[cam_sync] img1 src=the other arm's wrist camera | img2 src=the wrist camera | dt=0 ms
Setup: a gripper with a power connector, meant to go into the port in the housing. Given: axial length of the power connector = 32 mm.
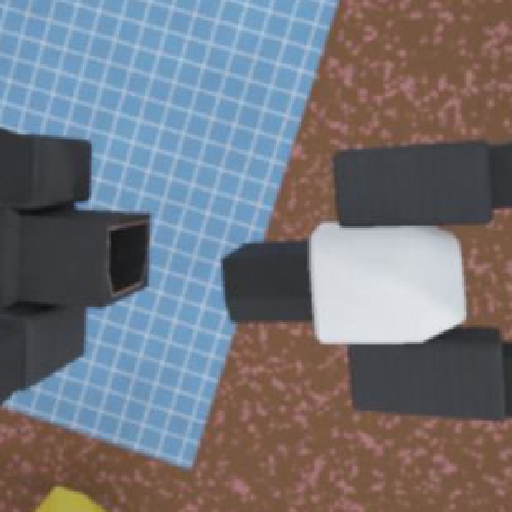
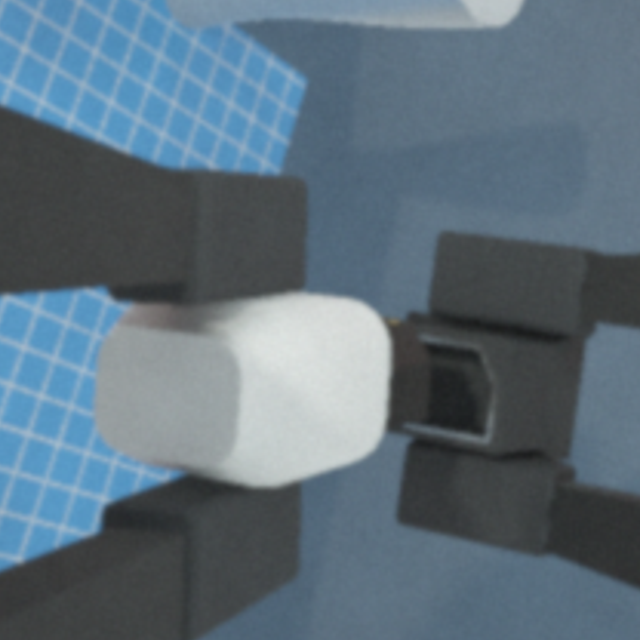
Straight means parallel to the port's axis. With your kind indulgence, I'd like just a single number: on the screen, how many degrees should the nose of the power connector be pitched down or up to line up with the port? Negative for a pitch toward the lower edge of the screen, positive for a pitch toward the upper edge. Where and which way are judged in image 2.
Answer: -6°
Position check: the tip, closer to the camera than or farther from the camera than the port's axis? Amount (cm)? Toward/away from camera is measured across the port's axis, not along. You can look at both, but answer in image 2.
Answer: Closer, 0.08 cm
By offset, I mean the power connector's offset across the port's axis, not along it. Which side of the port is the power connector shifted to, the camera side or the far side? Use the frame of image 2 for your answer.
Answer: The camera side, 0.8 mm.
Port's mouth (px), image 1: (128, 256)
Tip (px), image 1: (235, 281)
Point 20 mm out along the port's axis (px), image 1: (250, 265)
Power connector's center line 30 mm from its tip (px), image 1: (440, 275)
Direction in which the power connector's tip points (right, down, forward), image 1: [-0.96, 0.07, 0.27]
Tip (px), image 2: (359, 360)
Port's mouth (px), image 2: (425, 383)
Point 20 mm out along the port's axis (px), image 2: (342, 383)
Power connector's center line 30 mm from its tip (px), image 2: (183, 392)
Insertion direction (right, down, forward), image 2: [0.39, 0.12, 0.91]
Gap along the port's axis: 1.79 cm
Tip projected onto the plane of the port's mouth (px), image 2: (432, 363)
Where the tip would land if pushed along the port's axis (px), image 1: (127, 272)
